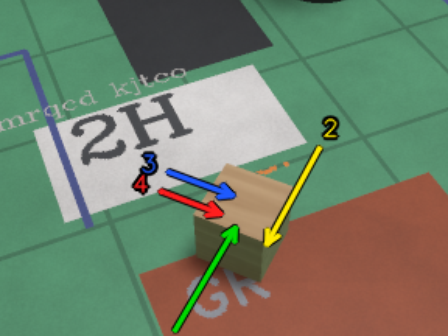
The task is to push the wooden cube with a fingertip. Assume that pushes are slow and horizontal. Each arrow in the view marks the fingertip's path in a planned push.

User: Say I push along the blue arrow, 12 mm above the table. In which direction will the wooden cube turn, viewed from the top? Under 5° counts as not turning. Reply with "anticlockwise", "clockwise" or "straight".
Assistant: clockwise

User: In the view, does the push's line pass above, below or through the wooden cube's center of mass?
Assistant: Above it

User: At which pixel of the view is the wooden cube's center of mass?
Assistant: (243, 223)

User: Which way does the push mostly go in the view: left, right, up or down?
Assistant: right

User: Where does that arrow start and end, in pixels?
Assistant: From (168, 171) to (232, 195)
